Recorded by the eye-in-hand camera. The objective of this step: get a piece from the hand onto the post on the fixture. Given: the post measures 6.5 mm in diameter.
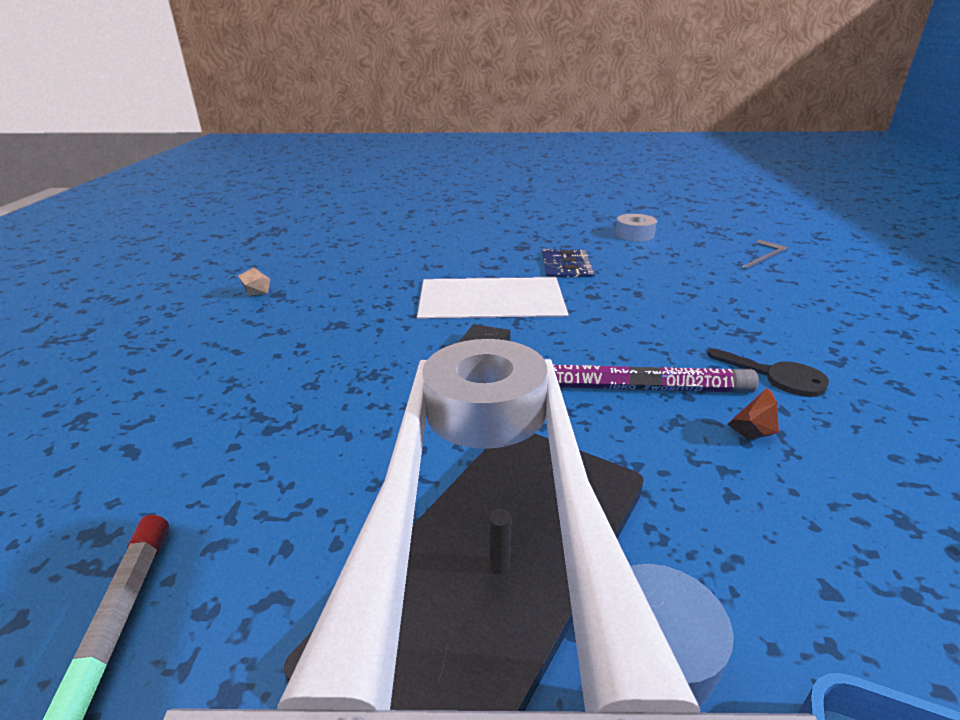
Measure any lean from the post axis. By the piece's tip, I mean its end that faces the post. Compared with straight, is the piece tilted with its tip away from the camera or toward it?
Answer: It's tilted with its tip toward the camera.
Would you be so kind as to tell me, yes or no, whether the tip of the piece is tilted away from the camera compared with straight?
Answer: No
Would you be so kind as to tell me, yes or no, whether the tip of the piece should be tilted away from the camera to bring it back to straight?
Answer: Yes
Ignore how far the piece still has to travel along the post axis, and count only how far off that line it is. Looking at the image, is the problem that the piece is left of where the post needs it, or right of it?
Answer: It's left of it.
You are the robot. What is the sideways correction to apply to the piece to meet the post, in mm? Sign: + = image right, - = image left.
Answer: +4.2 mm
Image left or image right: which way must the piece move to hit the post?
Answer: Image right
